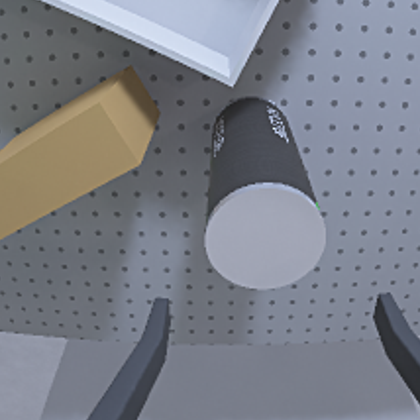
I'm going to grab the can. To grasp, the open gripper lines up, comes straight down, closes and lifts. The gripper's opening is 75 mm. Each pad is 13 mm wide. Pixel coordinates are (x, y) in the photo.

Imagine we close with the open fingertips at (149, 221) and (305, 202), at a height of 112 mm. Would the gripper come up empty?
Yes.
